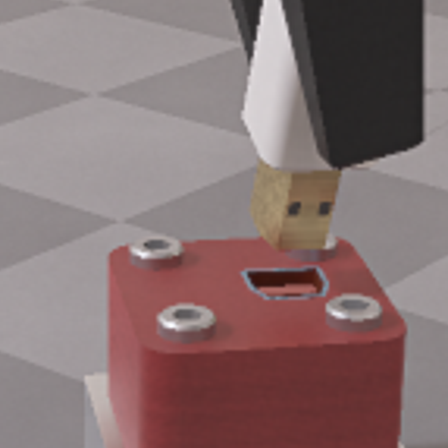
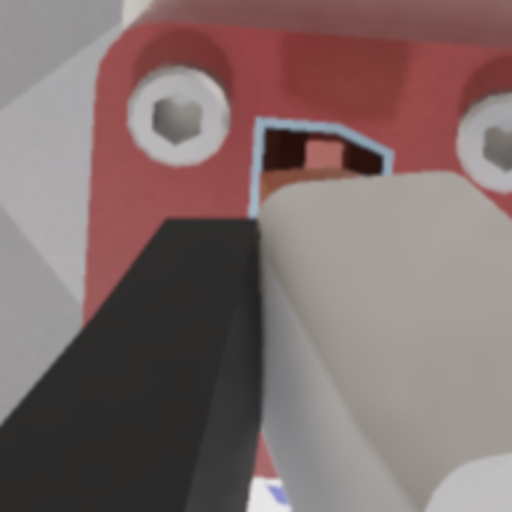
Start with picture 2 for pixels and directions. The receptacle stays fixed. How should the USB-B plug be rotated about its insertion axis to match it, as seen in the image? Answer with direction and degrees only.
clockwise 5 degrees

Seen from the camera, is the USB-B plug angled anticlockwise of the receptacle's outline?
Yes

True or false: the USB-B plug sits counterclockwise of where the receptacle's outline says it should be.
True.

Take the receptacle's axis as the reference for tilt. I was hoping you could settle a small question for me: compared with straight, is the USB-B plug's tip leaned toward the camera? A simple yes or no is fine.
No

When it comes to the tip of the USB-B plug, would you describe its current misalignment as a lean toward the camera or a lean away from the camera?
Away

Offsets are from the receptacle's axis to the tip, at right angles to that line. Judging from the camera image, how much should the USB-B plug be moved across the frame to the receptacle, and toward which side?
0.7 mm toward the left

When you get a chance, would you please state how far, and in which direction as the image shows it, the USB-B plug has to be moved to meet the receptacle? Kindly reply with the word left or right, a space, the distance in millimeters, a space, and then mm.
left 0.7 mm

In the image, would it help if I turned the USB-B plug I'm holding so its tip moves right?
Yes
